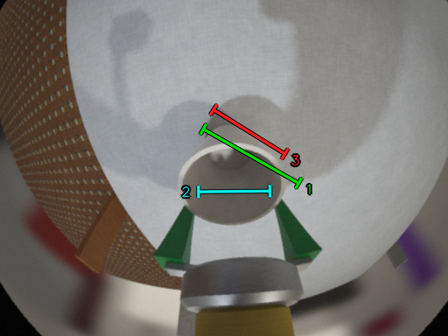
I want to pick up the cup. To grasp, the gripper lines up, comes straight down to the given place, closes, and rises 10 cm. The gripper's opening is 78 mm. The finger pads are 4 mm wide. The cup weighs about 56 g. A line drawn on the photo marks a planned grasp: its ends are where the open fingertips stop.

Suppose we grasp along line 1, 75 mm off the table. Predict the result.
The fingers miss it, and close on air.
